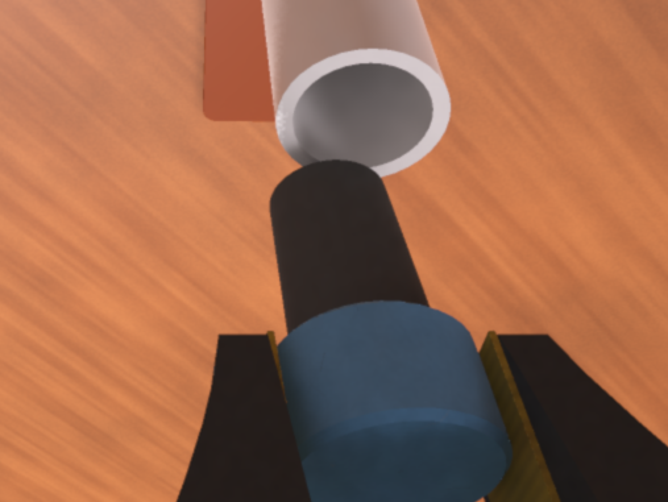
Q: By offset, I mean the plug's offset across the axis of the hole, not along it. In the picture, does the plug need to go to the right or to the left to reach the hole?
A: It needs to go to the right.

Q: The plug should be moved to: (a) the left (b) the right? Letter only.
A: b

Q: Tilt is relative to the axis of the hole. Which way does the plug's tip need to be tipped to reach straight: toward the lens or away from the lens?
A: Away from the lens, by 3°.

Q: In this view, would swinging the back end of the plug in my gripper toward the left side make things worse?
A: No

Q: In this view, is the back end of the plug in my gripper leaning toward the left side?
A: No

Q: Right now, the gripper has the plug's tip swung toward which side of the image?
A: Left

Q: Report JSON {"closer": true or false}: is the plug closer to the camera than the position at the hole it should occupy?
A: {"closer": false}

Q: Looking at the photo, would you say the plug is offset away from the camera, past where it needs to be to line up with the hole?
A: Yes
